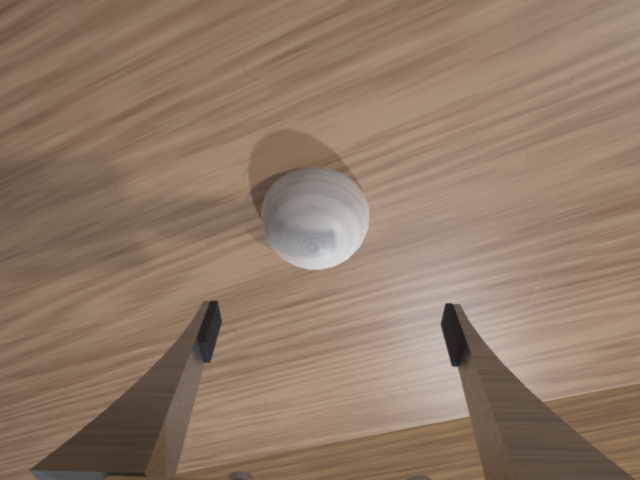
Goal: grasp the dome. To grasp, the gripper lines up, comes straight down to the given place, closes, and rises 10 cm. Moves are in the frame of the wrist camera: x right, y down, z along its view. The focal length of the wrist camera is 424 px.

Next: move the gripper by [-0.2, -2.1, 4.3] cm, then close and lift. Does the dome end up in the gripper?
No

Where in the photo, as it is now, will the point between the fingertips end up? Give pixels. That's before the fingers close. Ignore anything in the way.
[323, 246]
